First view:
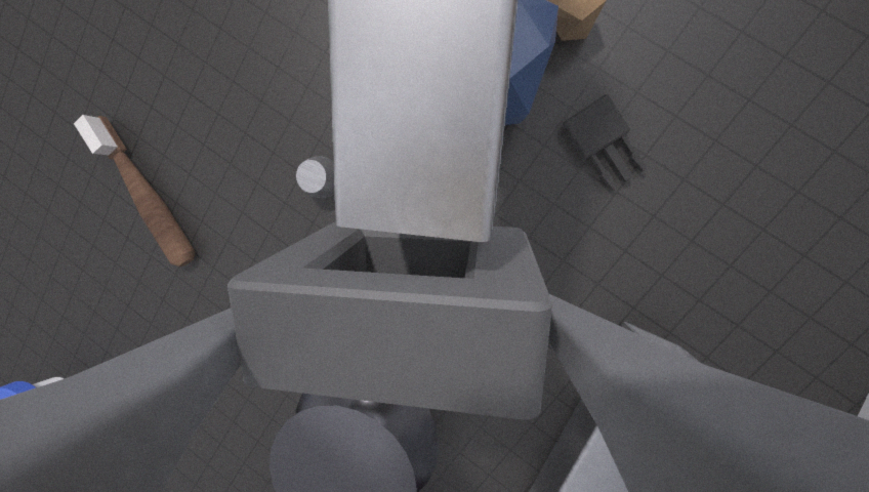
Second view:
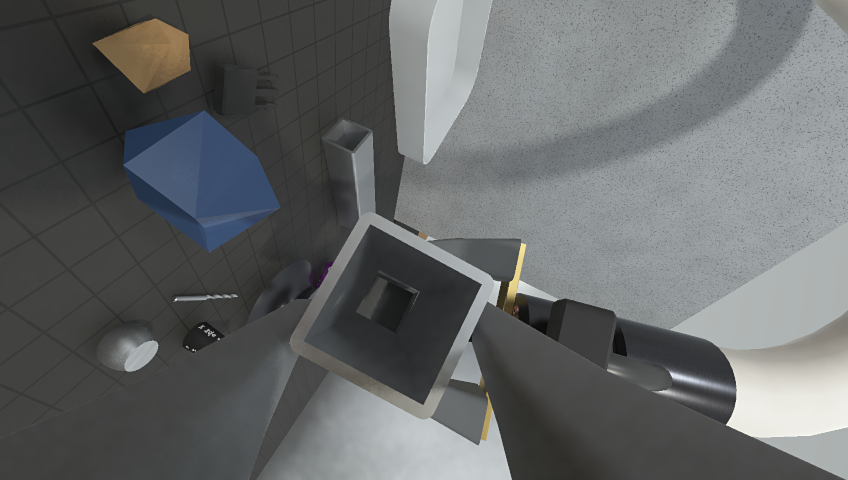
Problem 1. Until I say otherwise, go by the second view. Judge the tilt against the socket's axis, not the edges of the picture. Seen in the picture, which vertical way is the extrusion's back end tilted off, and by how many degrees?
Up, 1.9°
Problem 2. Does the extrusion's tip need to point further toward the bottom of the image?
No
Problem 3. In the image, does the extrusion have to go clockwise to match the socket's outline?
No.
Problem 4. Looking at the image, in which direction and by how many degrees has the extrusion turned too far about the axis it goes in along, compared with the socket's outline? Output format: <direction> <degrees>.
clockwise 2.7
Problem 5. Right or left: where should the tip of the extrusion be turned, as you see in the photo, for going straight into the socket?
right
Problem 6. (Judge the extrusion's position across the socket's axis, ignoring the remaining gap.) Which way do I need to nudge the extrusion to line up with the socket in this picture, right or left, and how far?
Left, 7 mm
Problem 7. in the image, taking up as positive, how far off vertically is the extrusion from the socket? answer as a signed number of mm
+3 mm
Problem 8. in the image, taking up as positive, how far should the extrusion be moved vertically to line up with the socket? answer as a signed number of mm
-3 mm
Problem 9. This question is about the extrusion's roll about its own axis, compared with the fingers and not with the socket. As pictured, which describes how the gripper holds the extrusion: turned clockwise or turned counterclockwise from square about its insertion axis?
It's held turned clockwise from square.
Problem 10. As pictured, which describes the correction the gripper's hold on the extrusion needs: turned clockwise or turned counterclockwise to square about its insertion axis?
It needs to be turned counterclockwise.
